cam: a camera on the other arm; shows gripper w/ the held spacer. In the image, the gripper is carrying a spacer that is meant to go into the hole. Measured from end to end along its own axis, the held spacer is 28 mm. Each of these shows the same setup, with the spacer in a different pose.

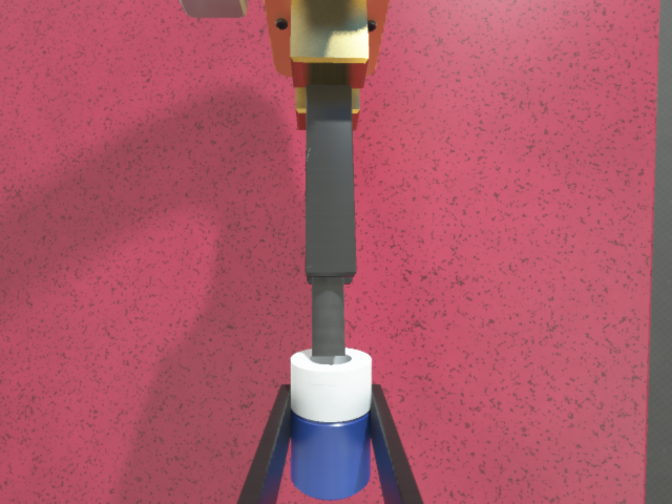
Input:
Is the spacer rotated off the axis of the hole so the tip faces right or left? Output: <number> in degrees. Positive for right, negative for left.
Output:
1
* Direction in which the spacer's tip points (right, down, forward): [0.01, 0.97, -0.24]

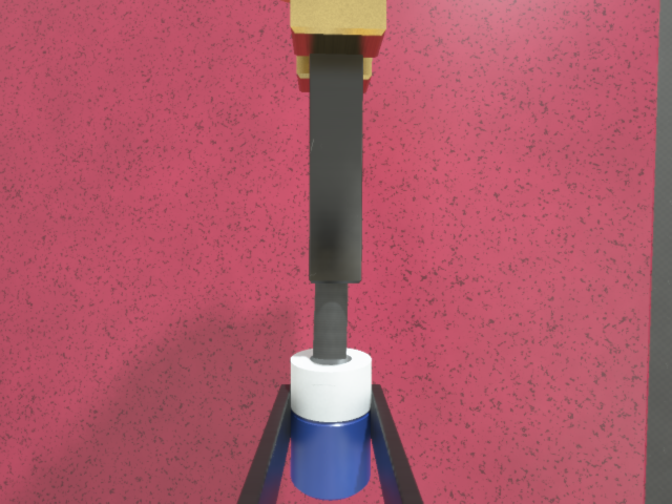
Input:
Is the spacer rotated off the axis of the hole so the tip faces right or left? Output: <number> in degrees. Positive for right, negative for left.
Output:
-1
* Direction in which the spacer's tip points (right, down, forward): [-0.03, 0.99, -0.16]

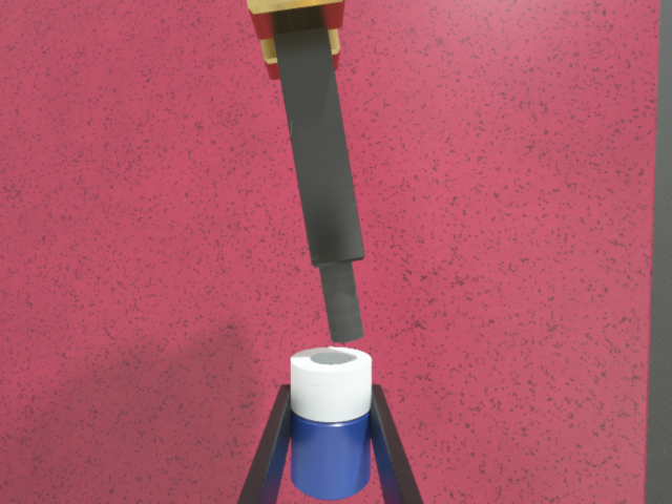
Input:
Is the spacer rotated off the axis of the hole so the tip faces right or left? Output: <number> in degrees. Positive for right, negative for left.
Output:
10
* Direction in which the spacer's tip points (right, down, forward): [0.16, 0.99, 0.03]

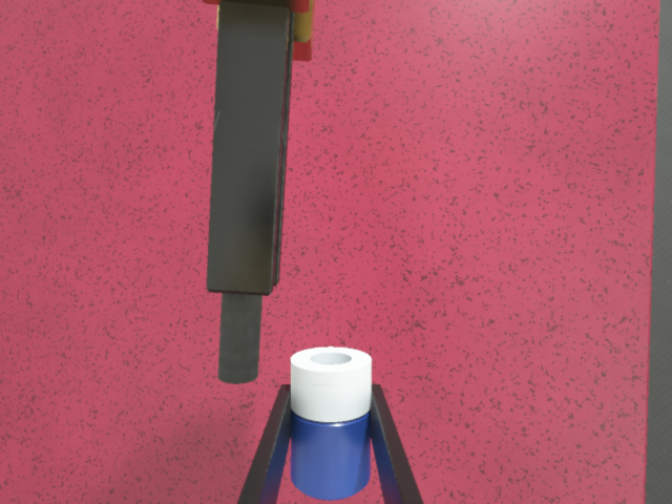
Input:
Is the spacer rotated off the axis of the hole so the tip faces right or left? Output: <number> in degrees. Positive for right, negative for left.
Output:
-3
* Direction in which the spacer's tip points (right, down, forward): [-0.07, 0.99, 0.08]

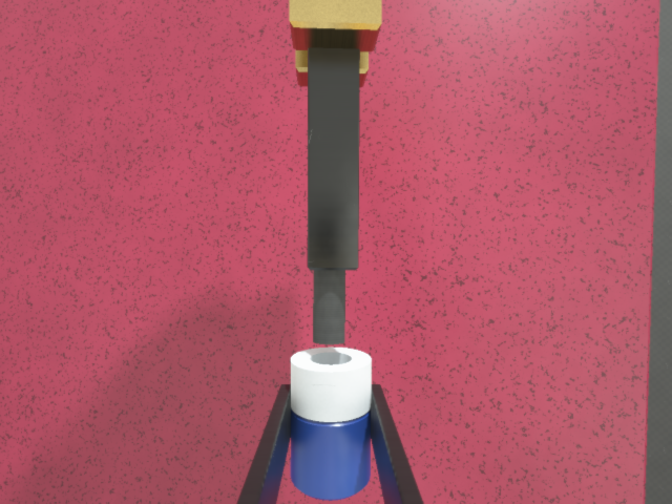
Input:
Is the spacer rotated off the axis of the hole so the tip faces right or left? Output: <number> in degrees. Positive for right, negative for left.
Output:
0
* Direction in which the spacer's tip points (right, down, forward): [-0.01, 1.00, -0.05]

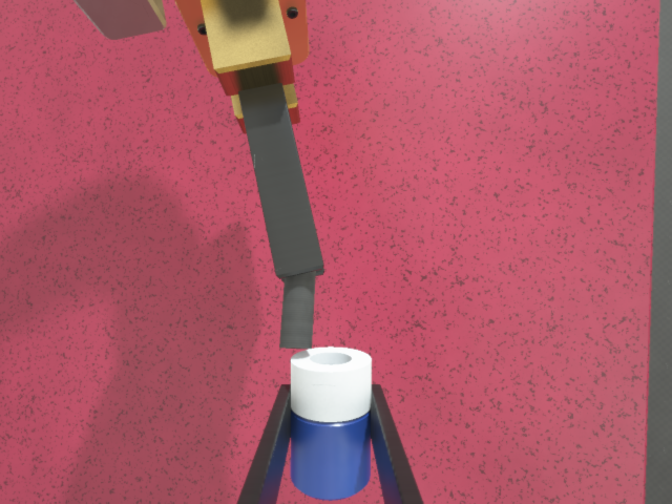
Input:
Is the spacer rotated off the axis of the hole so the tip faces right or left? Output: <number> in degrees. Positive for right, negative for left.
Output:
-3
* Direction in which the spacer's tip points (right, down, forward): [-0.04, 0.96, -0.28]

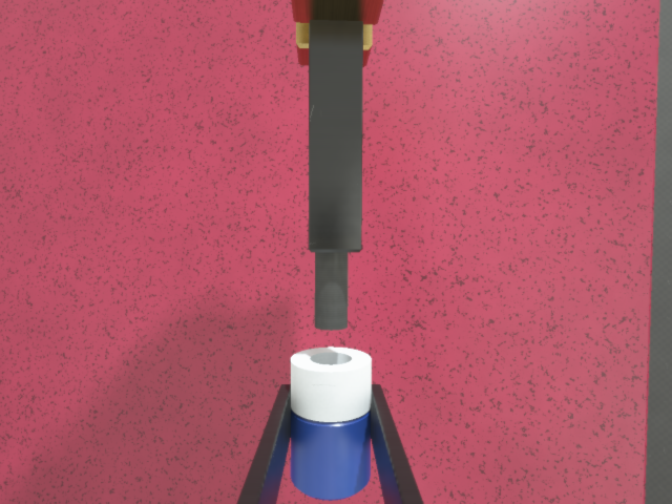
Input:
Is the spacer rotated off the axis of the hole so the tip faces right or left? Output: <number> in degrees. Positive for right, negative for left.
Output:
0
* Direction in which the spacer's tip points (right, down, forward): [0.00, 1.00, 0.03]
